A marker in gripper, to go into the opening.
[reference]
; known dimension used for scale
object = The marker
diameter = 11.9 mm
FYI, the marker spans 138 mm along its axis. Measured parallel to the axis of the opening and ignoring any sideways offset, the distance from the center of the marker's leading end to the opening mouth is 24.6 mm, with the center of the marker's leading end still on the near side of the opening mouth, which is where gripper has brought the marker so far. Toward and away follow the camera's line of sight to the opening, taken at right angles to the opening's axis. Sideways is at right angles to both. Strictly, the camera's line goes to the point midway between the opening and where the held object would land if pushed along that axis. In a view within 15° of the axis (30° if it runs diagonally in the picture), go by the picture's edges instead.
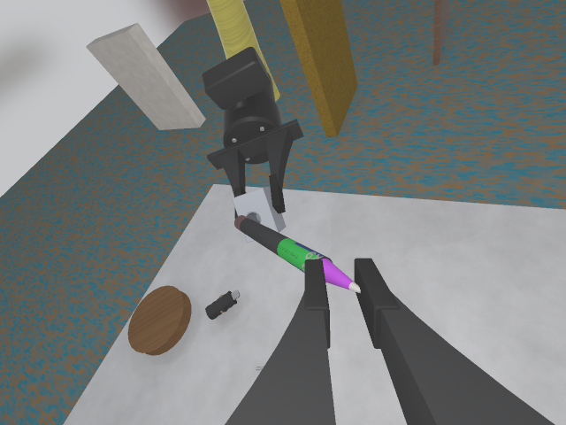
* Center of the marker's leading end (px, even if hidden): [241, 222]
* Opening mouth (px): [252, 220]
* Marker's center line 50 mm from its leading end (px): [266, 237]
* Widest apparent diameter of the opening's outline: 15 px
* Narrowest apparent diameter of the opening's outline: 14 px
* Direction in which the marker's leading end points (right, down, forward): [-0.48, -0.15, 0.87]
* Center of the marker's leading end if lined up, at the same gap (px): [242, 225]
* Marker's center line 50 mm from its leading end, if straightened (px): [212, 235]
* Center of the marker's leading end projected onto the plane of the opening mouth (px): [250, 217]

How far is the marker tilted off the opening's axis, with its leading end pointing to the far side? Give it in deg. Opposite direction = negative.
36

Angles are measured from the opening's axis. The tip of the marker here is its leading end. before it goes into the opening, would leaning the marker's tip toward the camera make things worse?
no

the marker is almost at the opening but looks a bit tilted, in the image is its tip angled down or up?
its tip is angled up.

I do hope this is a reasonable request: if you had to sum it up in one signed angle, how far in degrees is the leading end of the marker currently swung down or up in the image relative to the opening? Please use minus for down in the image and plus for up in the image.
+19°

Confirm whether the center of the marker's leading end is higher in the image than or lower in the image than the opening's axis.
Higher

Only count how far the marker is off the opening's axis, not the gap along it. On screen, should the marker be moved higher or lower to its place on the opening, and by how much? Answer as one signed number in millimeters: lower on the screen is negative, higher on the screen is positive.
-2.5 mm
